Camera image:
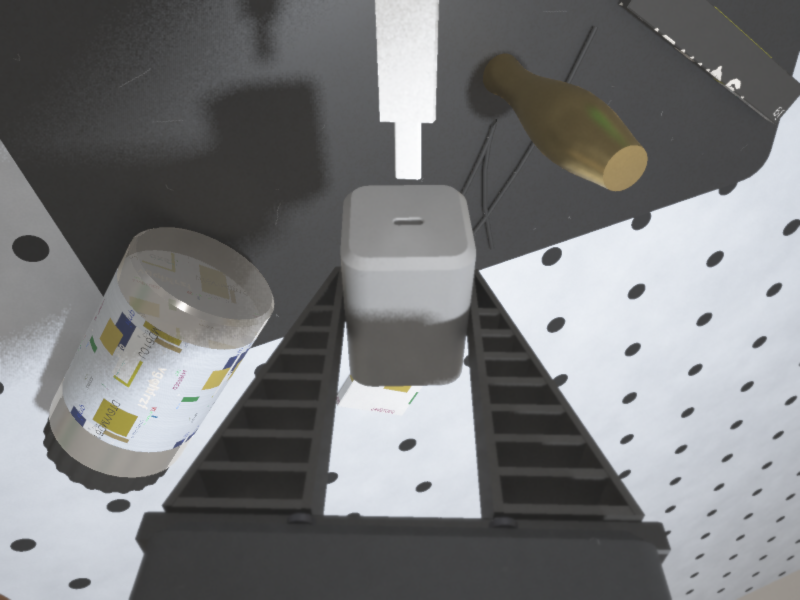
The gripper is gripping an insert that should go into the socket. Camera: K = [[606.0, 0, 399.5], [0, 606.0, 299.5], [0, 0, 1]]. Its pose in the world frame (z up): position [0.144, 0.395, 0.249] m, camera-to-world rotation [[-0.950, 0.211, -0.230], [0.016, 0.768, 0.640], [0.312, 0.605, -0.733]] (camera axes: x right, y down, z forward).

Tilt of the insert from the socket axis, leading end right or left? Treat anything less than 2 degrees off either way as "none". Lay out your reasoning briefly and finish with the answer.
Leading end at [408, 178]
30 mm back along its center line: [407, 46]
If it were straight, that would be at [410, 56]
The difference has a component of 3.3 px left
At about 4.56 px/mm, that's 3.3 / 4.56 = 0.7 mm
Its back end leans asin(0.7 / 30) = 1° that way, so its leading end points right
Answer: none
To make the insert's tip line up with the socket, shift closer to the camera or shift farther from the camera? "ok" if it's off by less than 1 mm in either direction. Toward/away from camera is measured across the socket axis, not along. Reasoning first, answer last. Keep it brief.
Leading end at [408, 178], socket at [408, 221]
Gap along the axis ≈ 7.5 mm
Pushed straight in, it lands at [407, 203]
Its miss has a component of 18.0 px farther from the camera
Scale that way ≈ 2.33 px/mm
Offset = 18.0 / 2.33 = 7.7 mm
Answer: Closer
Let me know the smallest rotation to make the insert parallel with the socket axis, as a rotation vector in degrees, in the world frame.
[-17, 0, 5]
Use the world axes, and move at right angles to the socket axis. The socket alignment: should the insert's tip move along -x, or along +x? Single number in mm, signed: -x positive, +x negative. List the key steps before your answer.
Move right ≈ 0.3 mm, along [-0.94, 0.02, 0.33]
Move farther from the camera ≈ -7.7 mm, along [-0.33, -0.07, -0.94]
x: 0.3 × -0.94 + -7.7 × -0.33 = 2.3 mm
Answer: -2.3
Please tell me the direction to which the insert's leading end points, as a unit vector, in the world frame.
[0.08, 0.97, 0.23]
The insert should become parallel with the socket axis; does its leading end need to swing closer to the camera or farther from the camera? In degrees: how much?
18 degrees farther
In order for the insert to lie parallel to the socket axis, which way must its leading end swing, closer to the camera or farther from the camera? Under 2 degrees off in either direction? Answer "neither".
Farther
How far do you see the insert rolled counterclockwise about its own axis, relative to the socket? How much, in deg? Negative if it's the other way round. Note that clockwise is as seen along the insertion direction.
-14
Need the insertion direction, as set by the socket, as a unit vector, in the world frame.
[0.00, 1.00, -0.07]
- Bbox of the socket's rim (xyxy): [393, 218, 422, 224]
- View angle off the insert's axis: 76 degrees
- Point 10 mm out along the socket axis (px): [409, 186]
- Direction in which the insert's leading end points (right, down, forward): [0.01, 0.90, 0.44]
